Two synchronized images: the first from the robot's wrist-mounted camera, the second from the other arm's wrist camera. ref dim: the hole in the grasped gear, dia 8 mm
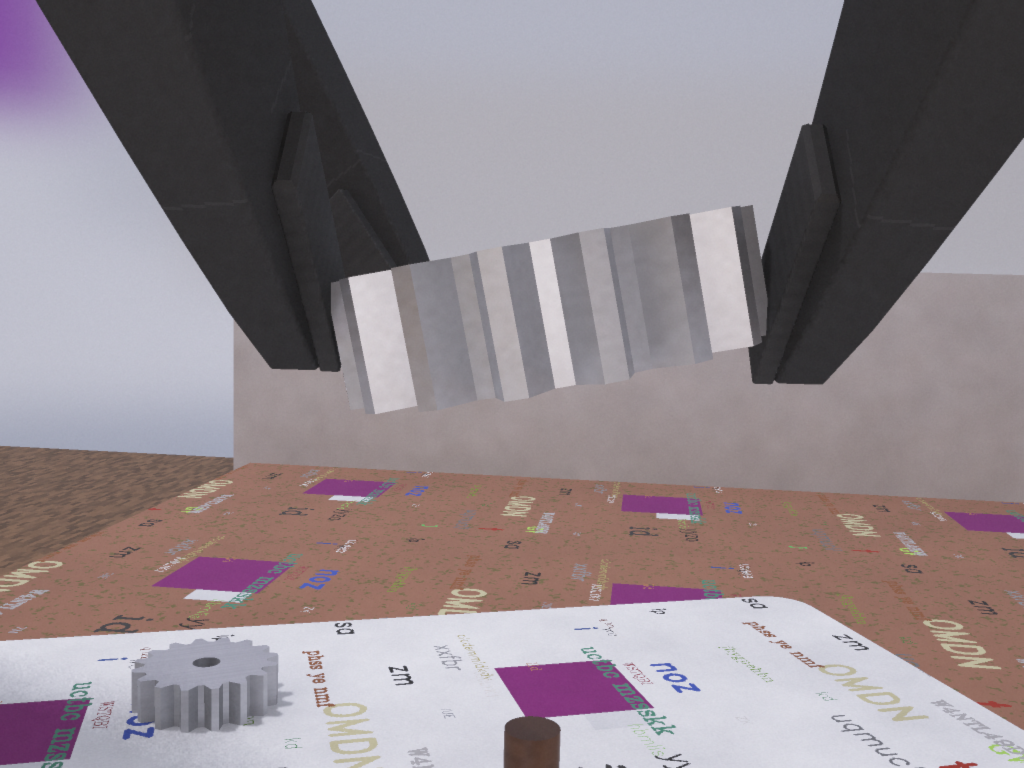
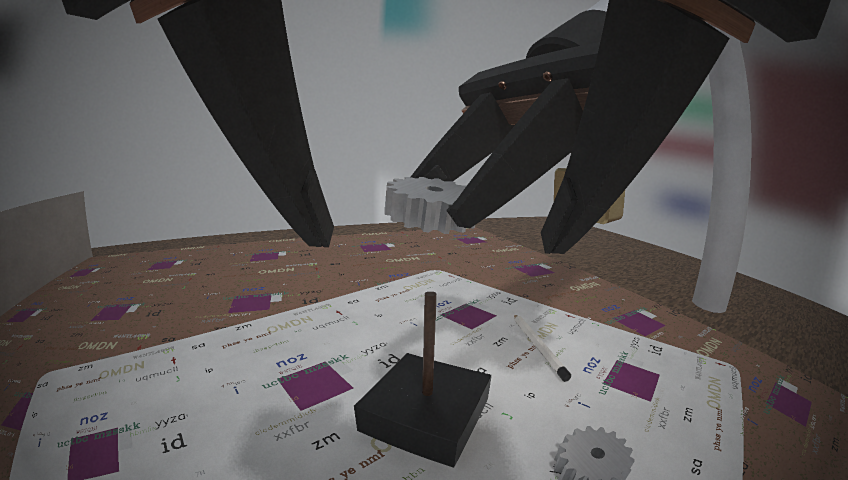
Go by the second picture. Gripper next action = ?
Tilt the grasped gear's top 6 deg left and 10 deg to the far side, pivoting on its bottom. Move the grasped gear 1.0 mm right and 1.2 mm to the near side. Then slide it straight on.

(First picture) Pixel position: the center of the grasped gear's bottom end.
(558, 367)

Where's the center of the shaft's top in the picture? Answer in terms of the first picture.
(532, 728)

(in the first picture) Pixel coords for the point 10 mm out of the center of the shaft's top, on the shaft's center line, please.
(535, 634)

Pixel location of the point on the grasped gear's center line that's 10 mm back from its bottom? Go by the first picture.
(540, 268)

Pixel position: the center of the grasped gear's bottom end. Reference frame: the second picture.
(430, 214)

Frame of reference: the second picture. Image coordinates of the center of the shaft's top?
(430, 293)

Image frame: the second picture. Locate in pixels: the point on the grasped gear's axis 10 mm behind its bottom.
(433, 193)

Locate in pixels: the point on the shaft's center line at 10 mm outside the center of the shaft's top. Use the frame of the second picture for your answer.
(431, 273)

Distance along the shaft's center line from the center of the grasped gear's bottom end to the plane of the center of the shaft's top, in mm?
37.5 mm

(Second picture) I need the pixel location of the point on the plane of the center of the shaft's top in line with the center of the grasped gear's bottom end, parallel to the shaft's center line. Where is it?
(428, 292)

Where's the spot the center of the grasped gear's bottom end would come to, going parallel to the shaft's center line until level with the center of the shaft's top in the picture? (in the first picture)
(547, 727)

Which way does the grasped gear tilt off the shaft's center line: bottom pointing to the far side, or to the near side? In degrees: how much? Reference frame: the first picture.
Far side, 1 deg
